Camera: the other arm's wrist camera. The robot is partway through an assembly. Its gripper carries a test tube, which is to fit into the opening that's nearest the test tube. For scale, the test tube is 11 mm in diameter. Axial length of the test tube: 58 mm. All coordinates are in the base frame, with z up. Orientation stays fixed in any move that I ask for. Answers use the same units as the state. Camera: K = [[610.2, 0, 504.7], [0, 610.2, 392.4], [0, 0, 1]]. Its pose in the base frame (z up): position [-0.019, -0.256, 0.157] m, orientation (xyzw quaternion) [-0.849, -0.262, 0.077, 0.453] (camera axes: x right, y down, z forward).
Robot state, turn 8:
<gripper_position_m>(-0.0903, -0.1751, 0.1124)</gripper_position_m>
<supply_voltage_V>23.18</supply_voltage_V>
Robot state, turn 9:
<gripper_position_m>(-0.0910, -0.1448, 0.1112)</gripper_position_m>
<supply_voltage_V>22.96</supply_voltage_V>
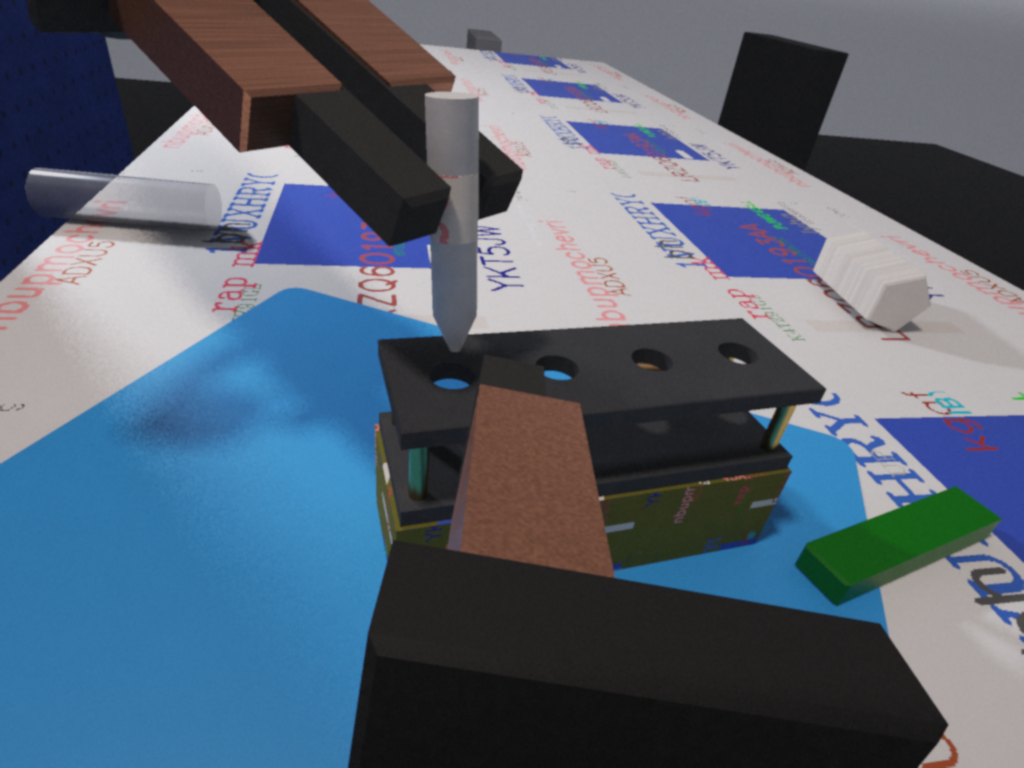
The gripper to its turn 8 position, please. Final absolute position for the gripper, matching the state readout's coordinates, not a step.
(-0.0903, -0.1751, 0.1124)

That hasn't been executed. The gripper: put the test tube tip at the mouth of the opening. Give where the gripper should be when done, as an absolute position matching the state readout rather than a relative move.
(-0.0918, -0.1442, 0.1025)

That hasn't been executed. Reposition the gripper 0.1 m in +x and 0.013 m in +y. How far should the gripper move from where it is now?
(0.1000, 0.0130, 0.0000)
